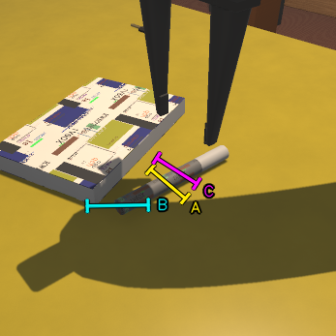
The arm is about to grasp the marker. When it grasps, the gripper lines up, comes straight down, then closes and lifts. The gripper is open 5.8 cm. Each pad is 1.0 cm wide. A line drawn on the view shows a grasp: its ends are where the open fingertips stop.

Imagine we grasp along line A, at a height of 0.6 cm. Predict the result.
It's held firmly, and lifts cleanly.
